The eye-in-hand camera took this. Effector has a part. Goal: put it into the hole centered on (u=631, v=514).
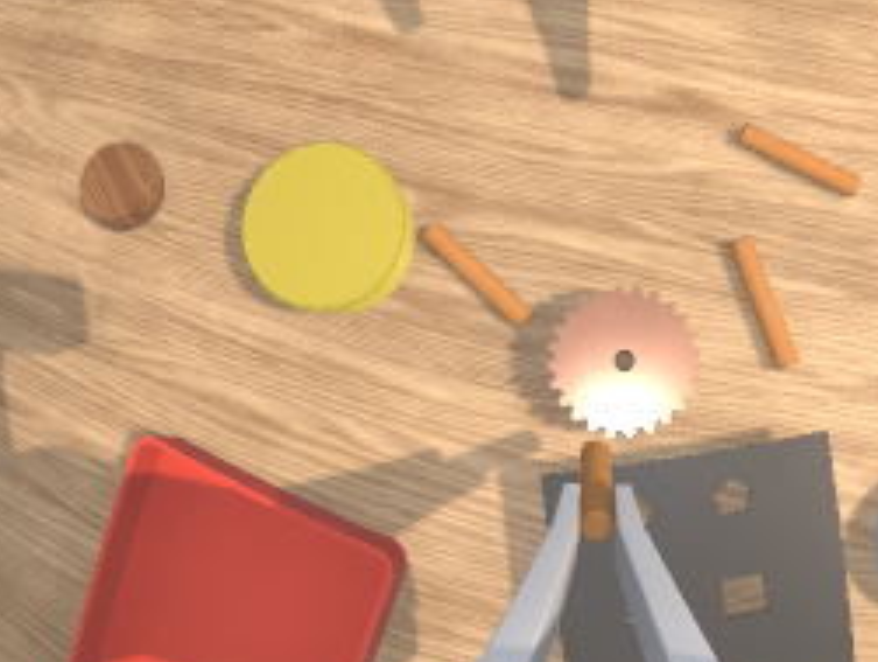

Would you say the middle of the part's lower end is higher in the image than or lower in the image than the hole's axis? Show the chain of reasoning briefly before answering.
Tip at (595, 451), hole at (631, 514)
Gap along the axis ≈ 8.8 mm
Pushed straight in, it lands at (595, 449)
Its miss has a component of 65.3 px up in the image
Scale that way ≈ 3.03 px/mm
Offset = 65.3 / 3.03 = 21.6 mm
So: higher

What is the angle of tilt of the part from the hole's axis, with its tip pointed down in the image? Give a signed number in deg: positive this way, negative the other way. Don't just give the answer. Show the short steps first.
Tip at (595, 451)
30 mm back along its center line: (595, 495)
If it were straight, that would be at (593, 459)
The difference has a component of 36.6 px down in the image
At about 3.56 px/mm, that's 36.6 / 3.56 = 10.3 mm
Its rear end leans asin(10.3 / 30) = 20° that way, so its tip points up in the image
So: -20

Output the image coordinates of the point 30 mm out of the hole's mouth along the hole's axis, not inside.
(634, 529)

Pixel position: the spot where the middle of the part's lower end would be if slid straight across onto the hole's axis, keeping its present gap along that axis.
(632, 518)
